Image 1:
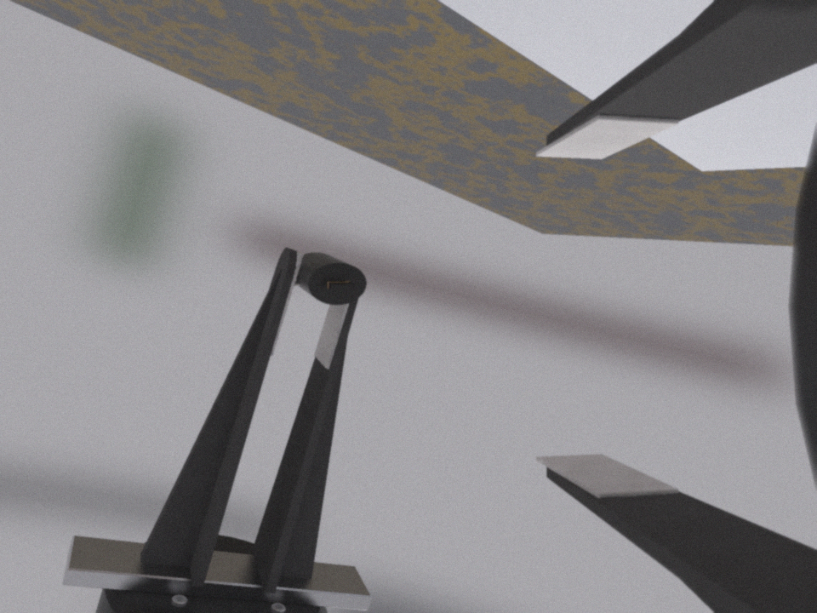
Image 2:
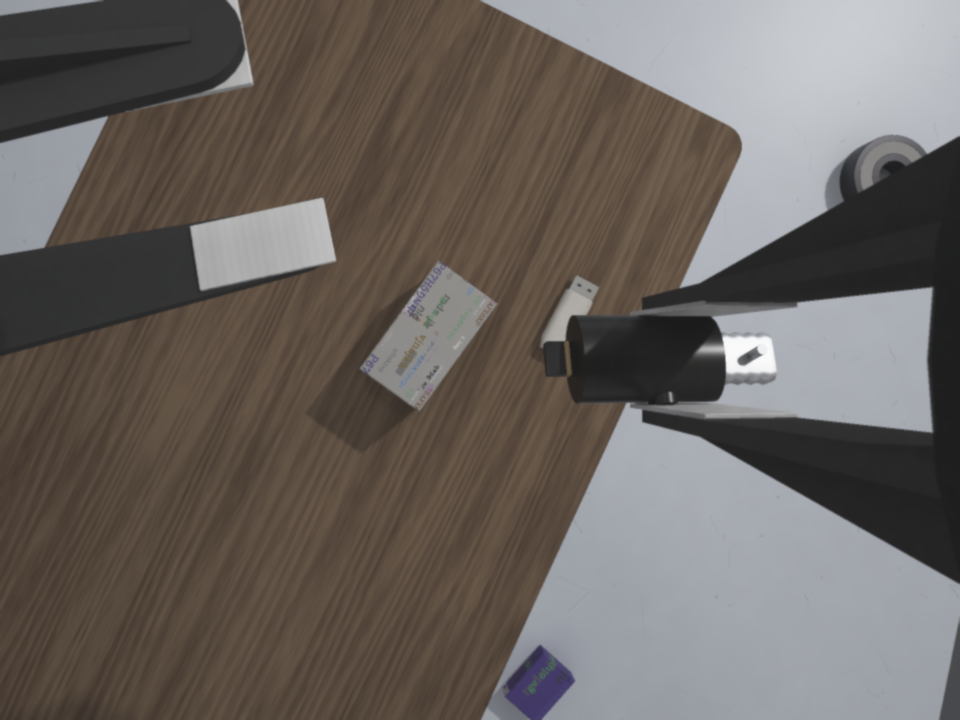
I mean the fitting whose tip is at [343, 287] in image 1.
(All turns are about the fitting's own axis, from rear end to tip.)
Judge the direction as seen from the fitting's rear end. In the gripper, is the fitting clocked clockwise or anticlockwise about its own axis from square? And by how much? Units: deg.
16.3° clockwise
